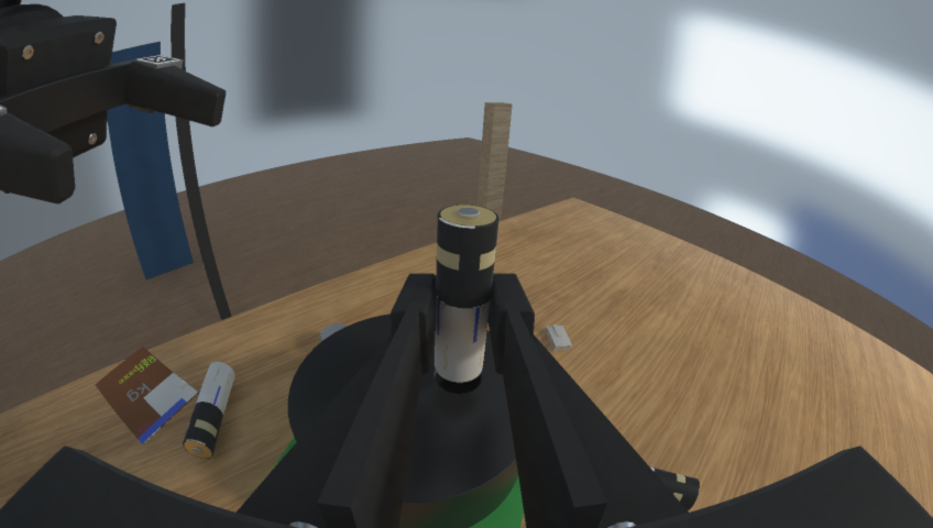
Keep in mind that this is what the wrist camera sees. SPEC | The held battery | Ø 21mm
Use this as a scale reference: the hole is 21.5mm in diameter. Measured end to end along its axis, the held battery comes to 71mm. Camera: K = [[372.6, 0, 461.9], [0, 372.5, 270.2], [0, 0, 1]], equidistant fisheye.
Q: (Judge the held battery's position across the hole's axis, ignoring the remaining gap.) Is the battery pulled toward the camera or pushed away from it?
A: pulled
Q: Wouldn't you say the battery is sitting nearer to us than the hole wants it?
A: Yes
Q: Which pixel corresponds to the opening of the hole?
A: (458, 375)
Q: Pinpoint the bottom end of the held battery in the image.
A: (458, 365)
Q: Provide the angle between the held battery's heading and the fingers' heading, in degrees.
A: 76
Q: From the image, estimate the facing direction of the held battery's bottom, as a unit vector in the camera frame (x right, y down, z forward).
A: [-0.05, 0.87, 0.50]
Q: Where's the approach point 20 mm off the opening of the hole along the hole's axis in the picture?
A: (460, 344)
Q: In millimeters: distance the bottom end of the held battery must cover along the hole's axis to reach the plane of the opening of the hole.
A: 11.9 mm
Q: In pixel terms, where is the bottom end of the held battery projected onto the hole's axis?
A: (459, 357)
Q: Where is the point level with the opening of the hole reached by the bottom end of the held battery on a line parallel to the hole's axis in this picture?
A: (457, 383)
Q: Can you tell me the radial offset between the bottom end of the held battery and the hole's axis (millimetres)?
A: 5.1
